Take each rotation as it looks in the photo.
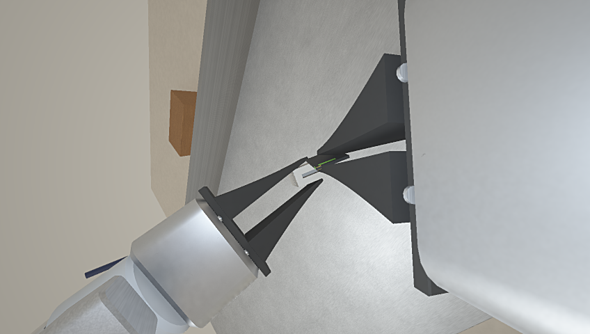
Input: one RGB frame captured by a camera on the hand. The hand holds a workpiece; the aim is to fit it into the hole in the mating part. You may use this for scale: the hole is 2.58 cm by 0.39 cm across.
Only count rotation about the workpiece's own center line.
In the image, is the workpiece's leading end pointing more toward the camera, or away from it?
away
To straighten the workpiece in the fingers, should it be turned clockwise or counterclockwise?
clockwise
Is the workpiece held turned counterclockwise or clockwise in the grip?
counterclockwise
